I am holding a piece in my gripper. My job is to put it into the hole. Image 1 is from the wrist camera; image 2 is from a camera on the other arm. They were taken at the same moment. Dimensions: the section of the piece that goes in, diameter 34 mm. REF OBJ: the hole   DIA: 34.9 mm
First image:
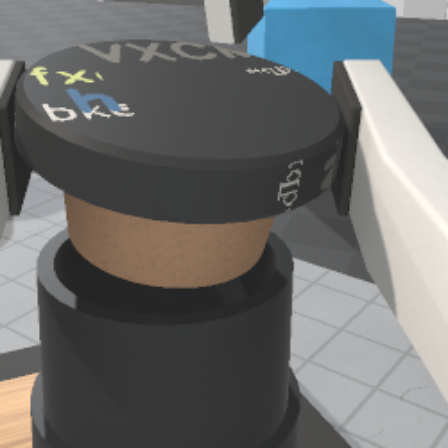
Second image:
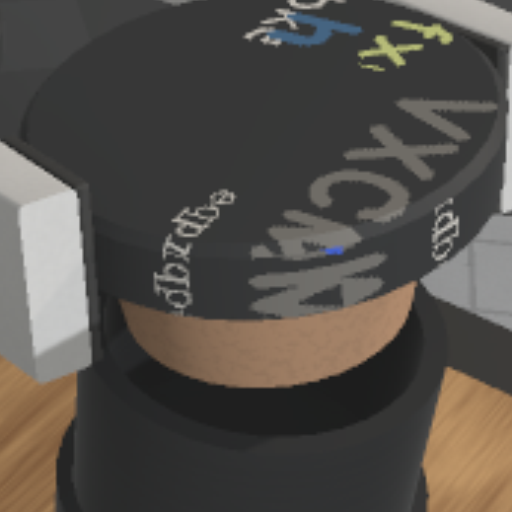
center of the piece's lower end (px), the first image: (166, 229)
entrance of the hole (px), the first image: (165, 256)
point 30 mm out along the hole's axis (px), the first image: (164, 70)
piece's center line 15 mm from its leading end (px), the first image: (176, 142)
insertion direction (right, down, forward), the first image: [0.00, 0.97, 0.26]
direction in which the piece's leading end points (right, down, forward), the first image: [-0.10, 0.93, 0.36]
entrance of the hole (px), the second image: (262, 325)
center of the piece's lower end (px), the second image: (265, 294)
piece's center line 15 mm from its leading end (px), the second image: (260, 177)
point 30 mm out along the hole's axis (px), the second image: (296, 90)
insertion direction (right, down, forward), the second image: [0.00, 0.71, 0.71]
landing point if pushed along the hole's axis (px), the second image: (261, 326)
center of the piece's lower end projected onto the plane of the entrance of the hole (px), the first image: (166, 256)
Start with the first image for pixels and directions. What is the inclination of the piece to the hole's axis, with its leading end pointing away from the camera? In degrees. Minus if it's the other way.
6.2
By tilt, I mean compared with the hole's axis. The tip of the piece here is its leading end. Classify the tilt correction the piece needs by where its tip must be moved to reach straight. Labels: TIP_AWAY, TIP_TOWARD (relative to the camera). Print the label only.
TIP_TOWARD
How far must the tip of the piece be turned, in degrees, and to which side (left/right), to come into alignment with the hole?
5.9 degrees, right
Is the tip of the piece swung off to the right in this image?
No.
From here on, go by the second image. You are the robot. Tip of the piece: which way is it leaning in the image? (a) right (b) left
a
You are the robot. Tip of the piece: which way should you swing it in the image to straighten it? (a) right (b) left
b
